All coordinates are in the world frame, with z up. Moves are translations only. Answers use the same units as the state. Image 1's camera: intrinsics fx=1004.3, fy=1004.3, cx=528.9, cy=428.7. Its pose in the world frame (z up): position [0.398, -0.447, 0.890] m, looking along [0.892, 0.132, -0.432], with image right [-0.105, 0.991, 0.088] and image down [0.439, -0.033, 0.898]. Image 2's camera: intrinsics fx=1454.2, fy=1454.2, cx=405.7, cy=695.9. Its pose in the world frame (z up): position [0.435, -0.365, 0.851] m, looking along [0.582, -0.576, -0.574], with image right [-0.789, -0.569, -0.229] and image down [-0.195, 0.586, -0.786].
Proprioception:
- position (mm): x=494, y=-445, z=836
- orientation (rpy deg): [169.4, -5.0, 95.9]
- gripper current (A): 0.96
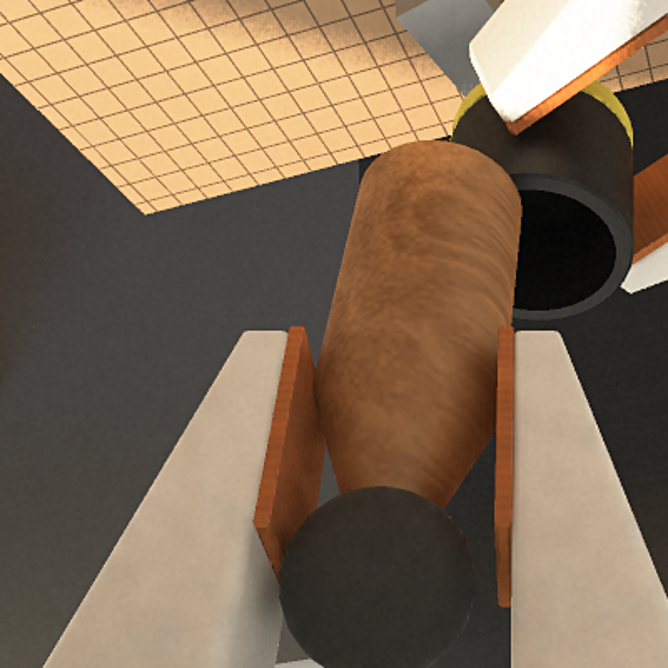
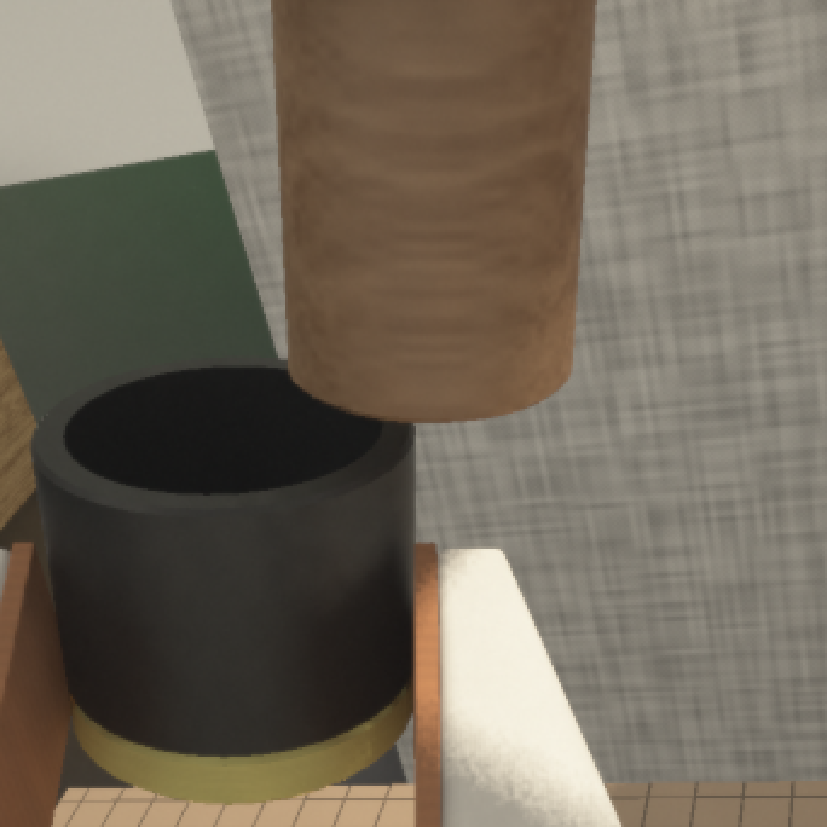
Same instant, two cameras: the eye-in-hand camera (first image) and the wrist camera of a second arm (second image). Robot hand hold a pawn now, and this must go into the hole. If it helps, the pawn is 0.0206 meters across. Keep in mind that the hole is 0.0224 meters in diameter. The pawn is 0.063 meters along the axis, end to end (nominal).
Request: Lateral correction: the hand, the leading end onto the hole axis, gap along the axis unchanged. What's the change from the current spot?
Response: x=9, y=12, z=4
